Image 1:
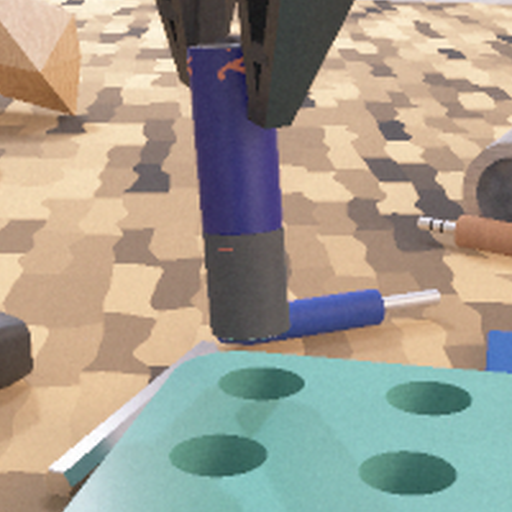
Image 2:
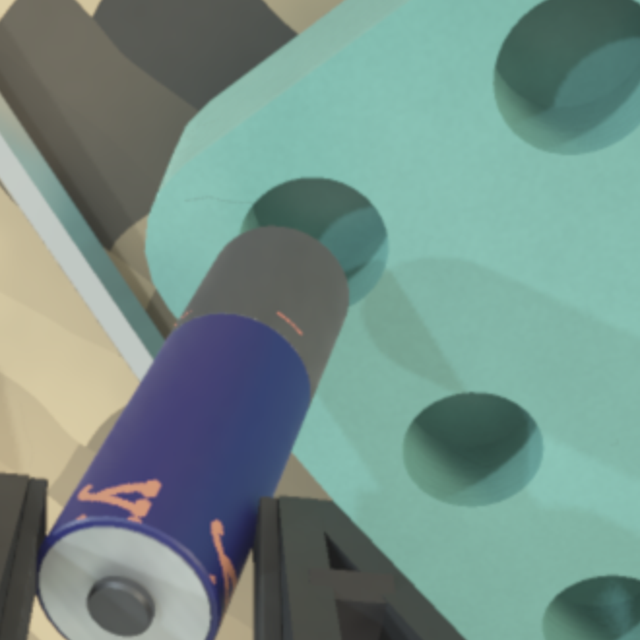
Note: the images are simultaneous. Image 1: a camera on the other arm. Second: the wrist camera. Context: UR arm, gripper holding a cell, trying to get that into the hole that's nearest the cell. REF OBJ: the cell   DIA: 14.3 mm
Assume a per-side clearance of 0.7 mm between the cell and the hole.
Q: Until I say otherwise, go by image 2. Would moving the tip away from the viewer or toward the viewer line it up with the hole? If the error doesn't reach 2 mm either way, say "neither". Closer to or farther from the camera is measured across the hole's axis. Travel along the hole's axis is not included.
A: neither
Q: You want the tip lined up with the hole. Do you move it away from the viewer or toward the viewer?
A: Toward
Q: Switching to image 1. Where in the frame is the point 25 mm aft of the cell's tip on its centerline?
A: [240, 192]
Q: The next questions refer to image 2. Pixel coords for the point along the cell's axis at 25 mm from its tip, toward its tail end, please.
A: [214, 421]
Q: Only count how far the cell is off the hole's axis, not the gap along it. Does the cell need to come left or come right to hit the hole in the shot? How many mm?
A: Right, 2.6 mm
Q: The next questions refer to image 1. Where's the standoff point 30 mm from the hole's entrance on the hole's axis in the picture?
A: [261, 223]
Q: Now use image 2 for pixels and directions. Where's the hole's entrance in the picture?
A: [312, 248]
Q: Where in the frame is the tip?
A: [279, 291]
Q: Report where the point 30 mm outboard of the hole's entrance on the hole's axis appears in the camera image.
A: [287, 400]
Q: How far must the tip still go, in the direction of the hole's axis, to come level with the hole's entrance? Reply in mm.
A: 9.4 mm
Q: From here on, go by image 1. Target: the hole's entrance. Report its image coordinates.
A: [261, 383]
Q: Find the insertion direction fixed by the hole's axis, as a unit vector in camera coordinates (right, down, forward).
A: [-0.04, 0.91, 0.40]
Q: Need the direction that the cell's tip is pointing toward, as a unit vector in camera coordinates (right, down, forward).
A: [0.04, 0.95, 0.30]
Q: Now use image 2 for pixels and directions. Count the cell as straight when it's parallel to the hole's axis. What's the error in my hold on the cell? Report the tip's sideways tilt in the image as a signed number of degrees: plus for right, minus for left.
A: 8°
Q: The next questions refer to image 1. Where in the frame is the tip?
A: [250, 331]
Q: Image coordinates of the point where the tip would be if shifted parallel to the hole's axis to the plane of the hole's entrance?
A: [251, 379]
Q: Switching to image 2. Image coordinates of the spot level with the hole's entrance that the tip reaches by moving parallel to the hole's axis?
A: [287, 249]
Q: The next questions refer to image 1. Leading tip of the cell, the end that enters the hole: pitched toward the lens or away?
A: Toward the lens
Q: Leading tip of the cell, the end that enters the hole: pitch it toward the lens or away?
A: Away
